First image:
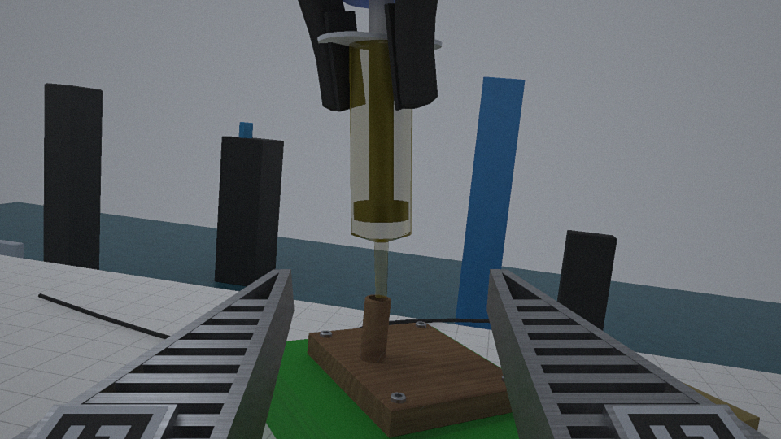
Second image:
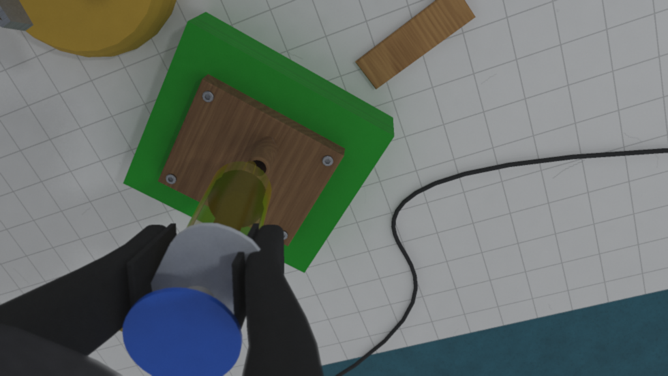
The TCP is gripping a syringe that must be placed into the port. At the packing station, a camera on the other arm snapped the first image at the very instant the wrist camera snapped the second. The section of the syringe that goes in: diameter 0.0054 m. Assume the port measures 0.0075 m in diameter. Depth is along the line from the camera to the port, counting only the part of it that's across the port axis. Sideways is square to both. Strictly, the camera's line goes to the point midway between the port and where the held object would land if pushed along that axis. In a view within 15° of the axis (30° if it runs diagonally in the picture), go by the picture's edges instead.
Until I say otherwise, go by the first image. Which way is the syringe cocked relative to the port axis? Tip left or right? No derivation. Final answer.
Right
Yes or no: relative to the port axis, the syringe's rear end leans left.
Yes
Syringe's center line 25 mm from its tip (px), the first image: (381, 230)
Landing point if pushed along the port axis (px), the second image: (251, 164)
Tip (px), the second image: (250, 165)
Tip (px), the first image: (381, 296)
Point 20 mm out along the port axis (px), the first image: (383, 246)
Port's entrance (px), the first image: (378, 298)
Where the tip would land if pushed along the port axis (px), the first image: (380, 300)
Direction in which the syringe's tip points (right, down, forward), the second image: [0.00, -0.41, 0.91]
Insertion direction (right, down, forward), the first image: [-0.09, 0.98, 0.14]
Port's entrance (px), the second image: (257, 168)
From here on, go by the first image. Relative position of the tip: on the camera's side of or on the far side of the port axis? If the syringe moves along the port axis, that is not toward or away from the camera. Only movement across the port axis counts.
Camera's side
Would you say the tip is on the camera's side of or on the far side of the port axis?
Camera's side
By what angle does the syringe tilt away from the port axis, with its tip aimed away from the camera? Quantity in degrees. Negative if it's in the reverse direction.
0
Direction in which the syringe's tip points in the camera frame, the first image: [0.00, 0.99, 0.15]
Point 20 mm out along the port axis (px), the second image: (246, 189)
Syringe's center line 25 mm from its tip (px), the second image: (241, 190)
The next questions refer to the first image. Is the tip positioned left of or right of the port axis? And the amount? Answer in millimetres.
1 mm right
